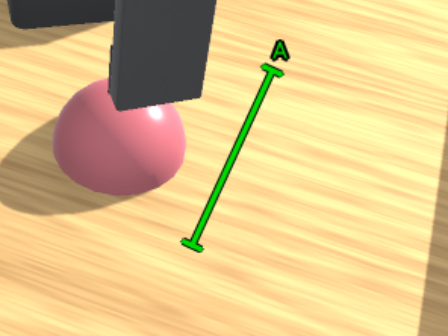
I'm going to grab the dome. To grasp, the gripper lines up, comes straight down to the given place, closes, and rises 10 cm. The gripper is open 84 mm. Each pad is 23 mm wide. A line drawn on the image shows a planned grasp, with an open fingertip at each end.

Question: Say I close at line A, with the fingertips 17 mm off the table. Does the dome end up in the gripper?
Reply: No.
